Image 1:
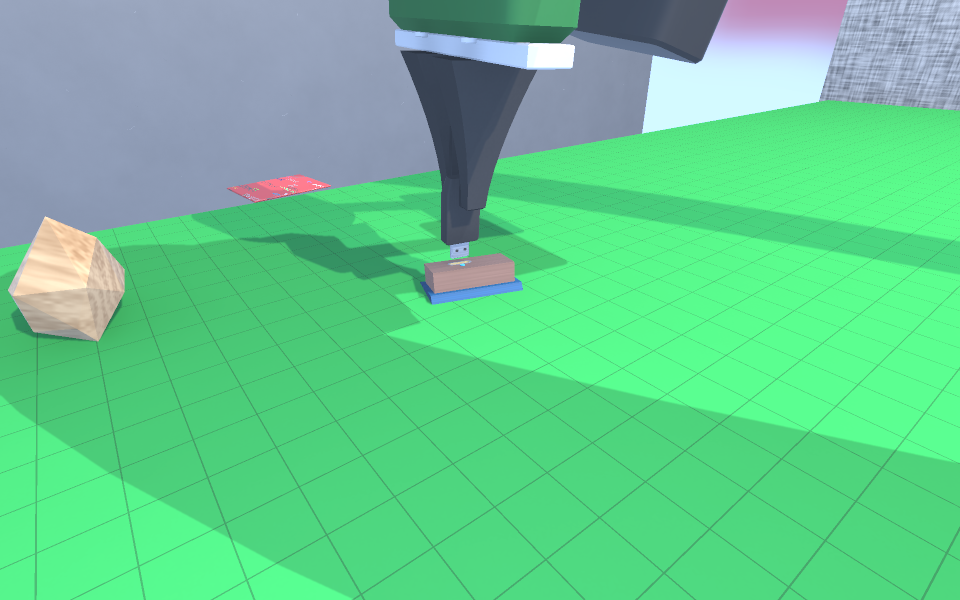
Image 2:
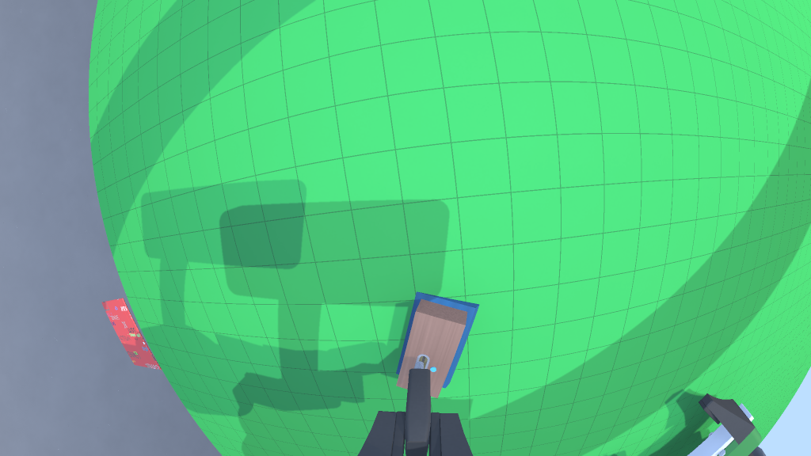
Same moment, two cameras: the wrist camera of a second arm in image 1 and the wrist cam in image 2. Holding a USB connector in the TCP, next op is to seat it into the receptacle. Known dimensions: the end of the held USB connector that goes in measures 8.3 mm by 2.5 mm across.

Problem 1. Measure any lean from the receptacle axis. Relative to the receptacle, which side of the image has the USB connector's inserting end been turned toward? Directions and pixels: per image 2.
Left

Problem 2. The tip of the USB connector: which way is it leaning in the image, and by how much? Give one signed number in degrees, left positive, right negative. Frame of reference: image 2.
11°

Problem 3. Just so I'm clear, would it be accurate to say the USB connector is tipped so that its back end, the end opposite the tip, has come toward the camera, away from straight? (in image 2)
Yes

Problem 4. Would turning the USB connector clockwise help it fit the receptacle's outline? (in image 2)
Yes.

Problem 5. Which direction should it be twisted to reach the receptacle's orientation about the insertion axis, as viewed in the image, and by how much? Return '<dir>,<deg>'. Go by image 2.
clockwise,11

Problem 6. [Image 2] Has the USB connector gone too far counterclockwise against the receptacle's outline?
Yes
